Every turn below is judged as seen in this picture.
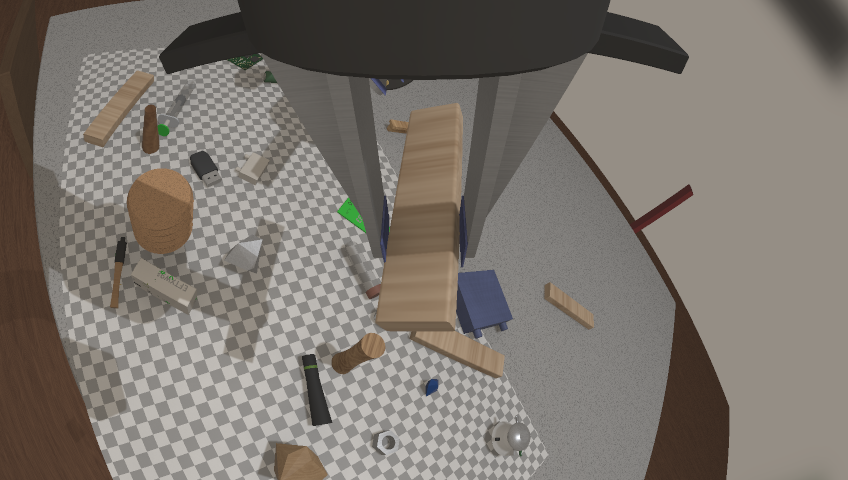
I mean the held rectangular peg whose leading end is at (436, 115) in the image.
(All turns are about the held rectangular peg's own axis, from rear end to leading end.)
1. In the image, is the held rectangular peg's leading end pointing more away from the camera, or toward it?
away
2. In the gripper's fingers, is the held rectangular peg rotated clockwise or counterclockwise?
counterclockwise
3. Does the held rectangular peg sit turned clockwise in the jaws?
no
